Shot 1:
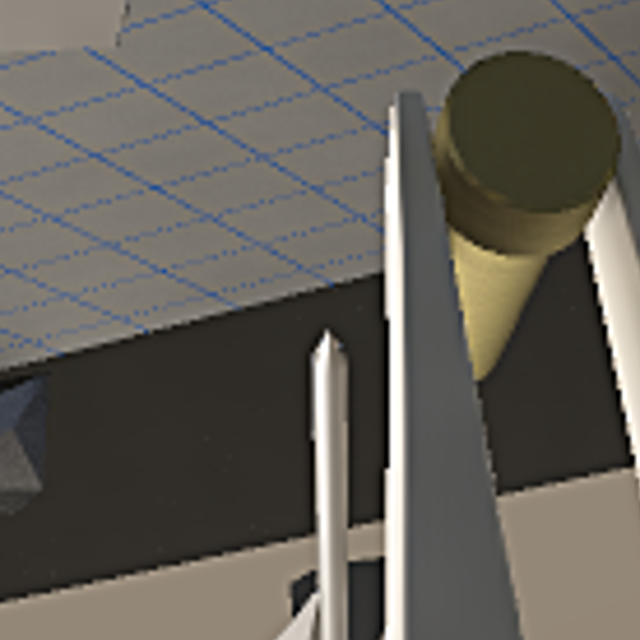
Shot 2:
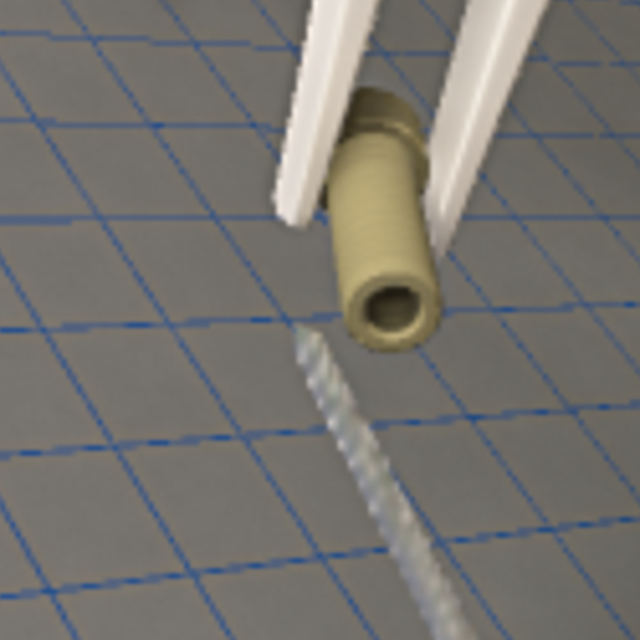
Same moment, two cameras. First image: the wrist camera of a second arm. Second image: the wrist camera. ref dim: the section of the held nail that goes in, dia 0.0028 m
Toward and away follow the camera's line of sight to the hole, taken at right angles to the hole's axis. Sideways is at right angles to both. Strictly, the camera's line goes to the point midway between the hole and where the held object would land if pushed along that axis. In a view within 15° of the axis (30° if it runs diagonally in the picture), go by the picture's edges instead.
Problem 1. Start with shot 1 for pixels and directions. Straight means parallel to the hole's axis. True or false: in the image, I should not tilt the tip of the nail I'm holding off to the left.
True

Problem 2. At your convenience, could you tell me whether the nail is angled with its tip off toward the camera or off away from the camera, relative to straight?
Away

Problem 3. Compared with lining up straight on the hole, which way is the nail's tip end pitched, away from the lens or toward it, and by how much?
Away from the lens, 4°

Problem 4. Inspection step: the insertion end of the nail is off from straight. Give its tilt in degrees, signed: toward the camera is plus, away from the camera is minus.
-4°

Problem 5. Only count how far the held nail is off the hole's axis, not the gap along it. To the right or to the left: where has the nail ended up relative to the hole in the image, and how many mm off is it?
To the left, 8.6 mm

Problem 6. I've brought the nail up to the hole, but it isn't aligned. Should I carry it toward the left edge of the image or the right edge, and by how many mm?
The right edge, 8.6 mm

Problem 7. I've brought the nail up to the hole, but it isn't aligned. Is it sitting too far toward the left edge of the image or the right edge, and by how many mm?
The left edge, 8.6 mm
